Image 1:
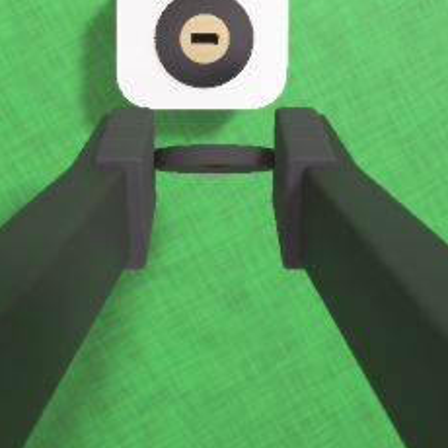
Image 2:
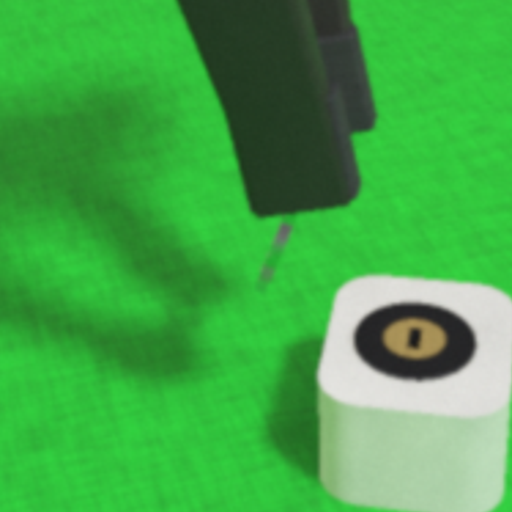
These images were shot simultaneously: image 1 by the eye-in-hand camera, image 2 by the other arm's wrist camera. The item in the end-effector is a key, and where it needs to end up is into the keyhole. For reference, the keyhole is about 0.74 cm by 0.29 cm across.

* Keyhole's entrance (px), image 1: [204, 38]
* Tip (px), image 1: [214, 173]
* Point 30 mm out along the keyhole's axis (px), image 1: [216, 47]
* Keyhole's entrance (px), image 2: [414, 338]
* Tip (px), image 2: [260, 289]
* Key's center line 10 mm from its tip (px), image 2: [275, 252]
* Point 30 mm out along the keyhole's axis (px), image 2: [418, 223]
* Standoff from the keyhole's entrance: 1.09 cm
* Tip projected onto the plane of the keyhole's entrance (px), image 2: [261, 329]
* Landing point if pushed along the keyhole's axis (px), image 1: [210, 162]
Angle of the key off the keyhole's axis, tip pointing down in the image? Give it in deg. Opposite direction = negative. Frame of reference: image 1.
20
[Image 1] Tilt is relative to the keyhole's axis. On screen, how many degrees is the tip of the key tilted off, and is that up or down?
20°, down
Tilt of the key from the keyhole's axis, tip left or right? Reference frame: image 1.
Right
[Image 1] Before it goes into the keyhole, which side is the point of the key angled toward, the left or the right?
It's angled toward the right.
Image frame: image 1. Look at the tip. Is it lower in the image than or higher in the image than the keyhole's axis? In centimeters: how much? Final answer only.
3.33 cm lower
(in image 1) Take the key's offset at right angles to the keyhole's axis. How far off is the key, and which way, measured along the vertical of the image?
33.3 mm toward the bottom
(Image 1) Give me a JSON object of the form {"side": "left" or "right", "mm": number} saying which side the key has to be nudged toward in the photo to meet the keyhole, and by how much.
{"side": "left", "mm": 1.4}
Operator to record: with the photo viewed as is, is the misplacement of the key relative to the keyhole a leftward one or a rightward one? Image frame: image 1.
Rightward
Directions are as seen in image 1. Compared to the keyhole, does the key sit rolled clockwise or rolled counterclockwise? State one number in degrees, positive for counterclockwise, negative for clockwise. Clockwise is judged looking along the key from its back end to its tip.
0
